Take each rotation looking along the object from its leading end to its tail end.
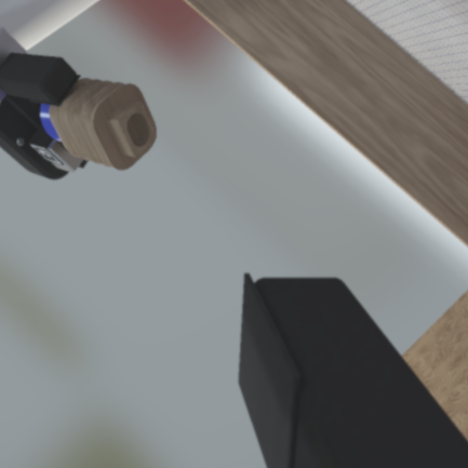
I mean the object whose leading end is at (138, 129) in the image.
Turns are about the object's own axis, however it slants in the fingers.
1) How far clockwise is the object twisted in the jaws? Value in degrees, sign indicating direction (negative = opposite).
17
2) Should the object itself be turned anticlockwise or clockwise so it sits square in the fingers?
anticlockwise
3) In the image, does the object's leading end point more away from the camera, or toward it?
toward
